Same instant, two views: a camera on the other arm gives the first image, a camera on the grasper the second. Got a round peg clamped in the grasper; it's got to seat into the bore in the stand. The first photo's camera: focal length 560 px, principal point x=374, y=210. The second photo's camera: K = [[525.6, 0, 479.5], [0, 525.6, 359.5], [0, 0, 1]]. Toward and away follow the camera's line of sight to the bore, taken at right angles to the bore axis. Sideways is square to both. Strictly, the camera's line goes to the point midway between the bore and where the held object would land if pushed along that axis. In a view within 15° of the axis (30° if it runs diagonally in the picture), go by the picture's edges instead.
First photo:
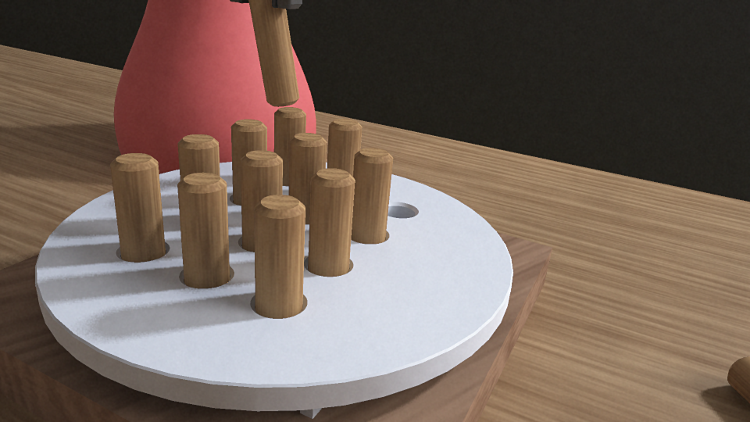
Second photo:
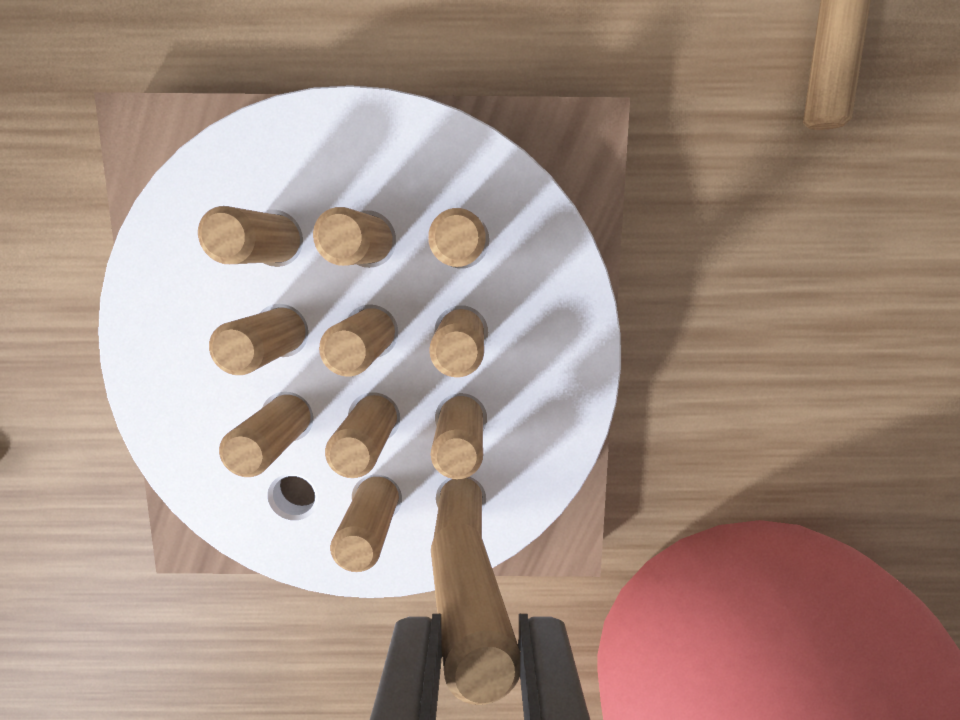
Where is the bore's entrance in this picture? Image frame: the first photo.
x=398, y=209
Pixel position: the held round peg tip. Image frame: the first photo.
x=283, y=103
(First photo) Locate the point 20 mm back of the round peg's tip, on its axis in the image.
x=273, y=38
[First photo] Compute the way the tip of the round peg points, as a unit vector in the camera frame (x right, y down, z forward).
[0.09, 0.90, 0.42]
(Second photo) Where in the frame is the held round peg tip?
x=456, y=546
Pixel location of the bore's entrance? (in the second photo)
x=292, y=497
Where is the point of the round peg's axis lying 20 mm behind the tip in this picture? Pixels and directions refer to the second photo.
x=469, y=603
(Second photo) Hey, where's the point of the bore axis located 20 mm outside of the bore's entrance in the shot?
x=259, y=540
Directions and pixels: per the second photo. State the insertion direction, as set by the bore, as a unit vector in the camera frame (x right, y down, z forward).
[0.00, -0.20, 0.98]
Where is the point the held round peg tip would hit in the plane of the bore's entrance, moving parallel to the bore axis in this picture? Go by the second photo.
x=461, y=485
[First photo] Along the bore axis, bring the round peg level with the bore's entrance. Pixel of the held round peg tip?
x=283, y=182
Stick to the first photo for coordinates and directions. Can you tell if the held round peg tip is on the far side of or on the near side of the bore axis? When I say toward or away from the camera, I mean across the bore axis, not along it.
far side
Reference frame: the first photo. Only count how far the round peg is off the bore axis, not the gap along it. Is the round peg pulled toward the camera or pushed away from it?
pushed
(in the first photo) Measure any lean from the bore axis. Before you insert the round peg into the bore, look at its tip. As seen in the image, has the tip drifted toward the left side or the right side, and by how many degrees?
The right side, 10 degrees
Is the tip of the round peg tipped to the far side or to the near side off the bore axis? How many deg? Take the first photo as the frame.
1° to the far side
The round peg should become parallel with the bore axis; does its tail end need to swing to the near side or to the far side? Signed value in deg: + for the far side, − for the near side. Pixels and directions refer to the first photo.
1
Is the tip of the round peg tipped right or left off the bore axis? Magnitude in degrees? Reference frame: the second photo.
5° left
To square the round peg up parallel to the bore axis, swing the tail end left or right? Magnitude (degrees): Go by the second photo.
5° left
